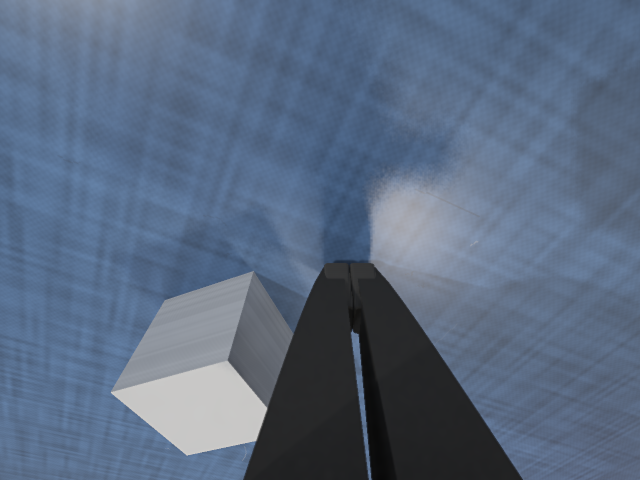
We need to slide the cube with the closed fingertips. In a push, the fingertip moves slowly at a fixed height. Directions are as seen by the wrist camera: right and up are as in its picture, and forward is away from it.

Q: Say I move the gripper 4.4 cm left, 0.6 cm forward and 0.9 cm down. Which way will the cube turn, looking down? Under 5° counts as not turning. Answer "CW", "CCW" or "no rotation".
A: CCW

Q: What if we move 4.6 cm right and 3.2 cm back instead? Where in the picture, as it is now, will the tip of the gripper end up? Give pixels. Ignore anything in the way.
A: (514, 287)

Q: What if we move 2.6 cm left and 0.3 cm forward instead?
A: (283, 273)

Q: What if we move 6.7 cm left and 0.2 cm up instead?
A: (177, 269)

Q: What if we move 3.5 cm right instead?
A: (438, 275)
